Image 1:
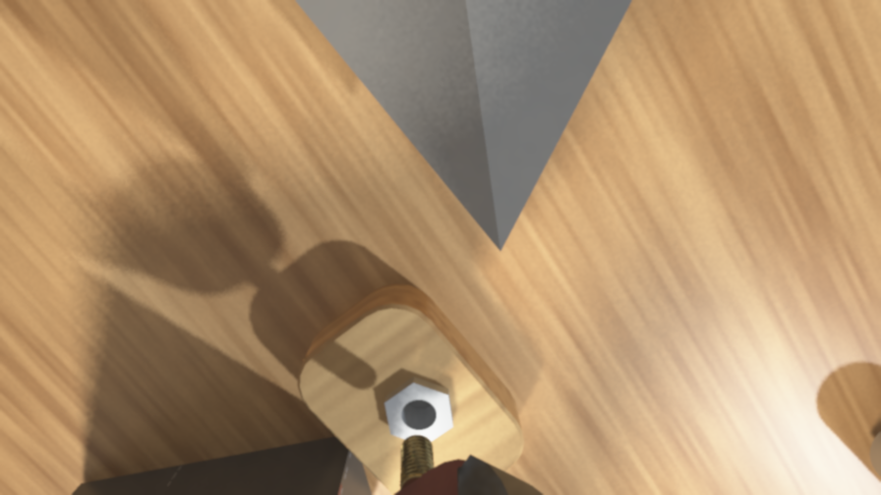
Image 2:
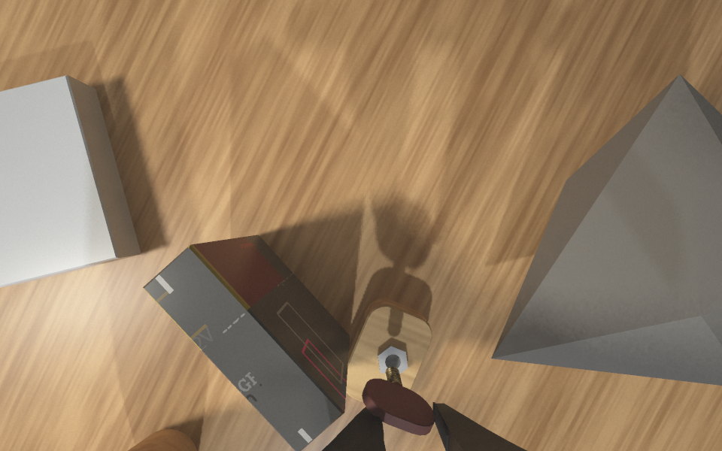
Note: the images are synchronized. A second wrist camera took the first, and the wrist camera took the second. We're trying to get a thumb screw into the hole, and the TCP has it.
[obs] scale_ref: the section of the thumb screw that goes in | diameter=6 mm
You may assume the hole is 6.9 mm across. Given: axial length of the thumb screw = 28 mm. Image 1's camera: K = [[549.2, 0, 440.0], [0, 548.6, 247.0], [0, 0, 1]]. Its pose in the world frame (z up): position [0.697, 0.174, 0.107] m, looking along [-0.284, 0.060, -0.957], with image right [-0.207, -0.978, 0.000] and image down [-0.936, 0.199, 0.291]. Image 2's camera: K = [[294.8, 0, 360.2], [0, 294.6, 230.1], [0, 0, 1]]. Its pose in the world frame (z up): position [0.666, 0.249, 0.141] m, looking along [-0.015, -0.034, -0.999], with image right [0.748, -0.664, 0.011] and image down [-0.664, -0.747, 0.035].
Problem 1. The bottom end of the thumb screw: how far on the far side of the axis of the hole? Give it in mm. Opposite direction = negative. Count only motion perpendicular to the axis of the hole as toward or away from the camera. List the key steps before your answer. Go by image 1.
Image 1: leading end at (416, 447), hole at (419, 415)
Image 2: leading end at (392, 372), hole at (392, 362)
Let g be the gap along the axis, d the offset away from image 1's camera, and s the offset to the right in image 1
s ≈ 0.0 mm
In image 1 it looks 5.6 mm out along the axis: 0.56 g + 0.83 d = 5.6
In image 2 it looks -1.4 mm across the axis (right is positive): -0.98 d + 0.2 s = -1.4
Solving: g = 7.9 mm, d = 1.4 mm
So: 1.4

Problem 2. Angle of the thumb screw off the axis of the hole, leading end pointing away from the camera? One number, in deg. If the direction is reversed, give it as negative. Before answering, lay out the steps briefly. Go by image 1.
Leading end at (416, 447)
10 mm back along its center line: (417, 487)
If it were straight, that would be at (414, 485)
The difference has a component of 1.5 px further from the camera
At about 5.04 px/mm, that's 1.5 / 5.04 = 0.3 mm
Its back end leans asin(0.3 / 10) = 2° that way, so its leading end points nearer to the camera
So: -2
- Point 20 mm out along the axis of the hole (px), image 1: (414, 487)
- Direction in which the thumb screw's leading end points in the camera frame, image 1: [-0.06, -0.32, 0.94]
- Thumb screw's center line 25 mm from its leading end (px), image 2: (400, 416)
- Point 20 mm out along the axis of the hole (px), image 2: (399, 387)
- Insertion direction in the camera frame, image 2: [-0.01, -0.04, 1.00]
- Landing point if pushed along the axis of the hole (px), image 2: (390, 363)
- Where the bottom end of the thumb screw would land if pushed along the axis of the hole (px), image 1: (418, 421)

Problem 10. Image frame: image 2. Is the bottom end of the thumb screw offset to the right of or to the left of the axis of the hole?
Left
